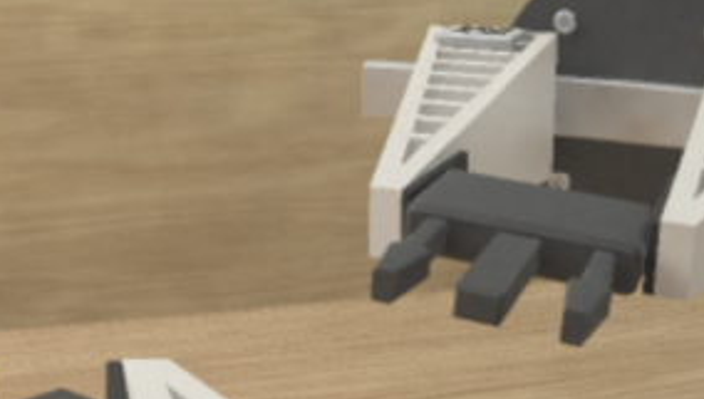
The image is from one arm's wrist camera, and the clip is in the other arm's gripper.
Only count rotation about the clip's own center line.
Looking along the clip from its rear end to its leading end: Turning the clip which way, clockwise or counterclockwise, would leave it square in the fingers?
Clockwise
